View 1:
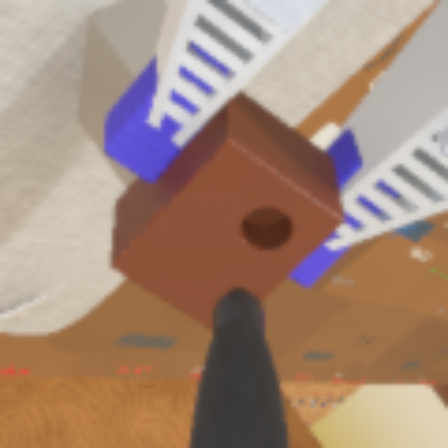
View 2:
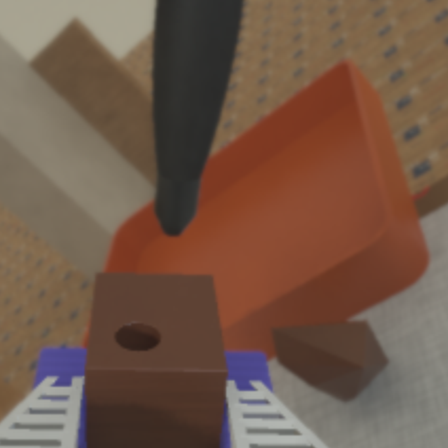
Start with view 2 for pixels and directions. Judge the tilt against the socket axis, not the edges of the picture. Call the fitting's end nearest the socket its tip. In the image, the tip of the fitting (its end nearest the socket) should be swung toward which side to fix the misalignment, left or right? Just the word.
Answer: right

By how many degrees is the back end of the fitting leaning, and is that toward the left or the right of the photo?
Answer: 3.2°, toward the right.

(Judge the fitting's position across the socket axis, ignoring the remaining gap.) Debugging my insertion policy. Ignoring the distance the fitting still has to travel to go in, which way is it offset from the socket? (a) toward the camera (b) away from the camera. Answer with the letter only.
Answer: b

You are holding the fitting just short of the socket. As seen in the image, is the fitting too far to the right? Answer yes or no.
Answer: Yes

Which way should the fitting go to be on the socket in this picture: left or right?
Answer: left

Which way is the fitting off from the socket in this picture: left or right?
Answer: right
